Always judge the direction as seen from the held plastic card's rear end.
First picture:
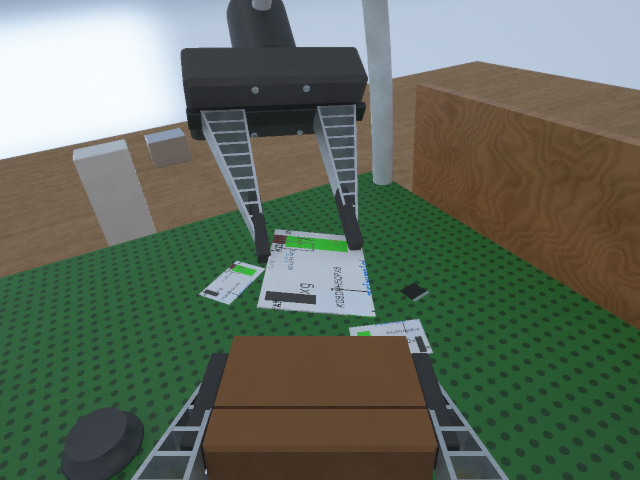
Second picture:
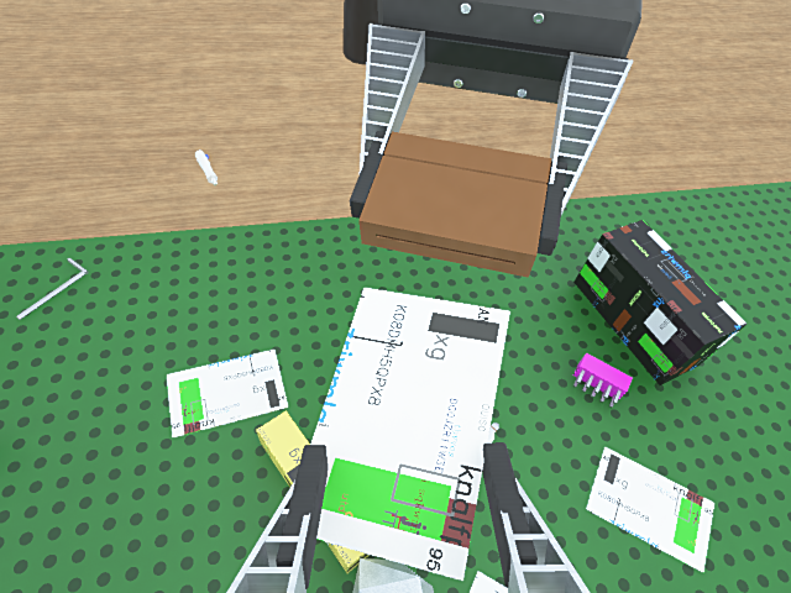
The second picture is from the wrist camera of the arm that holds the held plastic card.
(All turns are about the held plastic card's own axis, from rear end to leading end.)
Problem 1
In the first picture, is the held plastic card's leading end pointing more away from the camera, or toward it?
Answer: Toward
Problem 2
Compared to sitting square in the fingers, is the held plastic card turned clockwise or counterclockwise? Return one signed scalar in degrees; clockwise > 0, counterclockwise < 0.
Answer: -5.9
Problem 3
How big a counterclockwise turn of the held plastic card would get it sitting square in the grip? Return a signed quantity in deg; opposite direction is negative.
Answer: -5.9
